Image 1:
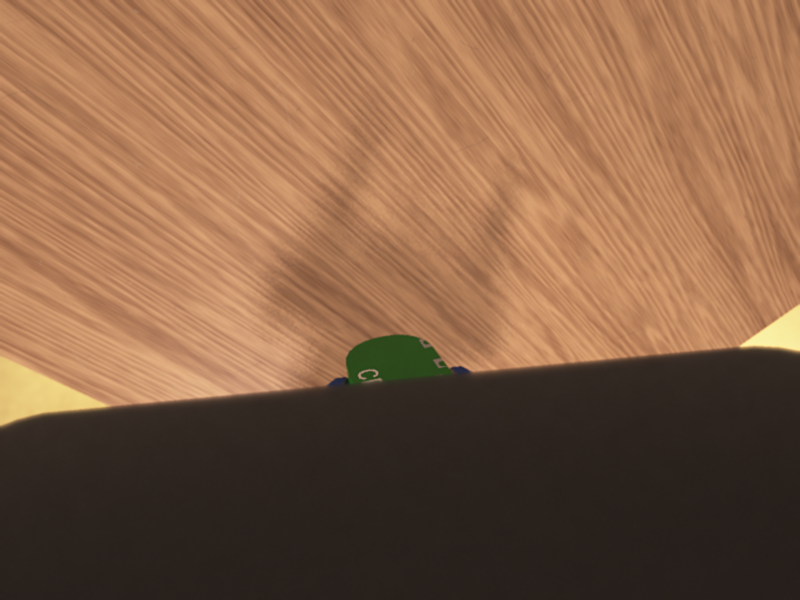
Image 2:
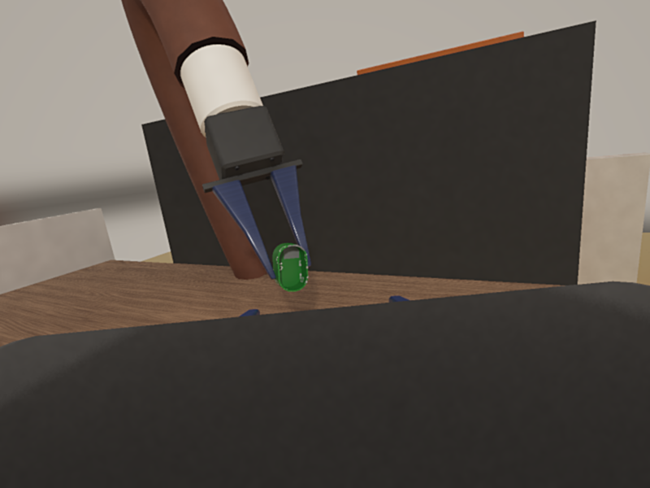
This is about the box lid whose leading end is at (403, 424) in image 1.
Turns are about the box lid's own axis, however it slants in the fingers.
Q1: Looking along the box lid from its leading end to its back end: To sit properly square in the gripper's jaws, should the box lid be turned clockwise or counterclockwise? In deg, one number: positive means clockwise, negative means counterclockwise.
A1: -14
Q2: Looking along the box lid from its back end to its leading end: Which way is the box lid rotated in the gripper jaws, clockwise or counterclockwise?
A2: counterclockwise
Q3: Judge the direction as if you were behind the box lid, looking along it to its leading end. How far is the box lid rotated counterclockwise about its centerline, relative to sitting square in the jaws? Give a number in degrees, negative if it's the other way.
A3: +14
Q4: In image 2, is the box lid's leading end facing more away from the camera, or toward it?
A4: toward
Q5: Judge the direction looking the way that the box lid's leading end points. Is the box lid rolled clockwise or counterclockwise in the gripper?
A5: counterclockwise
